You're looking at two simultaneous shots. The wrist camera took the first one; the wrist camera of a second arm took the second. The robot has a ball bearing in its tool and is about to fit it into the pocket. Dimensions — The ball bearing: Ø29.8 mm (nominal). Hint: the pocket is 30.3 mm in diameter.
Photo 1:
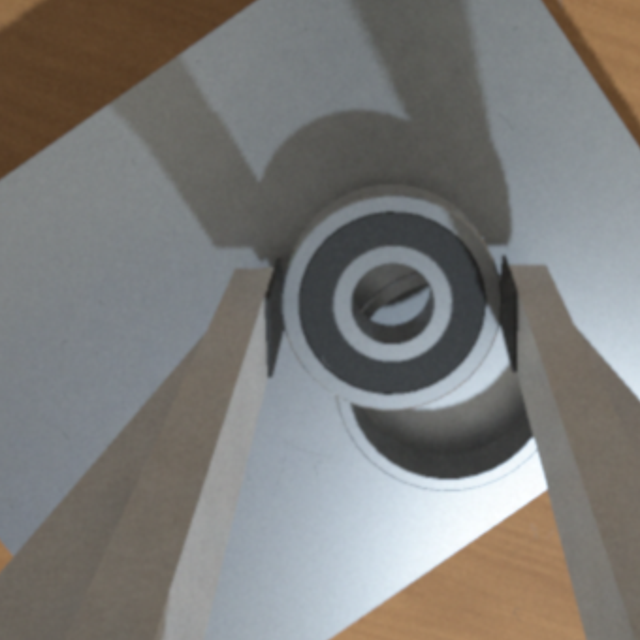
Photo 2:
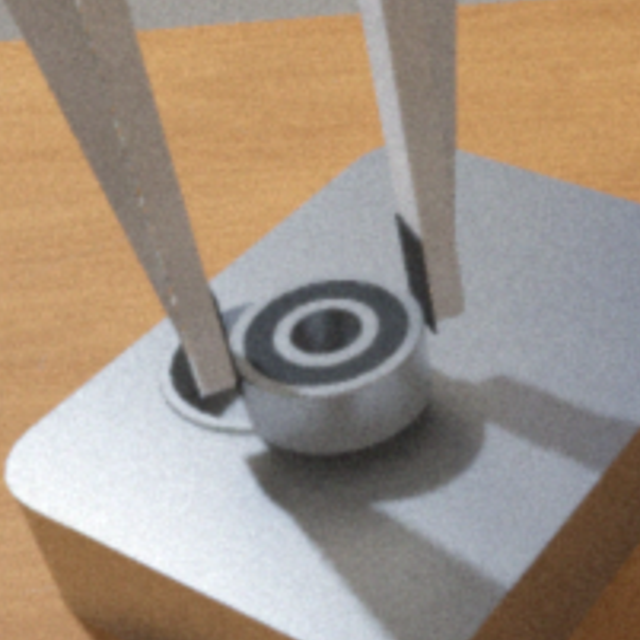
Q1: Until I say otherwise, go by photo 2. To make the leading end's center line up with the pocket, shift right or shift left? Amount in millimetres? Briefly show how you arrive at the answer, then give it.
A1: Leading end at (339, 387), pocket at (262, 357)
Gap along the axis ≈ 1.6 mm
Pushed straight in, it lands at (340, 395)
Its miss has a component of 68.4 px right
Scale that way ≈ 6.31 px/mm
Offset = 68.4 / 6.31 = 10.8 mm
Answer: Left, 10.8 mm

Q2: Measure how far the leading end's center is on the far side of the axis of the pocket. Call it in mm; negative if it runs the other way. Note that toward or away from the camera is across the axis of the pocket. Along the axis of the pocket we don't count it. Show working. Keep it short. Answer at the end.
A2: Photo 2: leading end at (339, 387), pocket at (262, 357)
Photo 1: leading end at (391, 286), pocket at (450, 381)
Let g be the gap along the axis, d the offset away from photo 2's camera, and s the offset to the right in photo 2
s ≈ 10.8 mm
In photo 2 it looks -7.2 mm out along the axis: 0.78 g + 0.62 d - 0.02 s = -7.2
In photo 1 it looks -14.9 mm out along the axis: 0.28 g + 0.91 d - 0.31 s = -14.9
Solving: g = 1.5 mm, d = -13.2 mm
Answer: -13.2
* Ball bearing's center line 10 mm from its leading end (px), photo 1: (392, 301)
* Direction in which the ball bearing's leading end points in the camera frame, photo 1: [-0.10, -0.14, 0.99]
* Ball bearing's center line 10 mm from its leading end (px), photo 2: (327, 337)
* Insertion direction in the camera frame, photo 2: [0.06, 0.69, 0.72]
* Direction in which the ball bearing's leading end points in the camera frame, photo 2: [0.09, 0.69, 0.72]
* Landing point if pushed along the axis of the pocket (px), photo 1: (391, 284)
